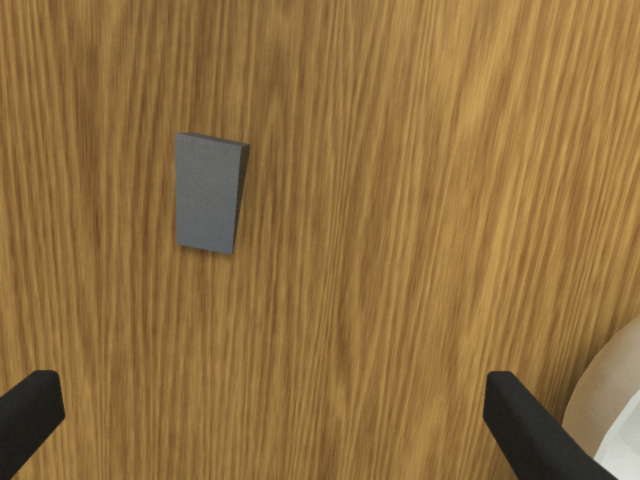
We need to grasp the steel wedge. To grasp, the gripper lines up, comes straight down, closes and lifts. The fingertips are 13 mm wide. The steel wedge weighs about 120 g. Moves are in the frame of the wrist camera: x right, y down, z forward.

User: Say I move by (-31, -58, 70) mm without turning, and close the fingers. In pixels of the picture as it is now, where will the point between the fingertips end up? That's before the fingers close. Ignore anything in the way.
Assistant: (213, 184)

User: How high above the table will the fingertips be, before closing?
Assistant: 13 mm

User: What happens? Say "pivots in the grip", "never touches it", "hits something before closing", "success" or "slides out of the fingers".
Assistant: success

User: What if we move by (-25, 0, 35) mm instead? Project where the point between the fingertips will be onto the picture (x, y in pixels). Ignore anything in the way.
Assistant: (204, 356)

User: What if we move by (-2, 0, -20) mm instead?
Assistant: (250, 433)
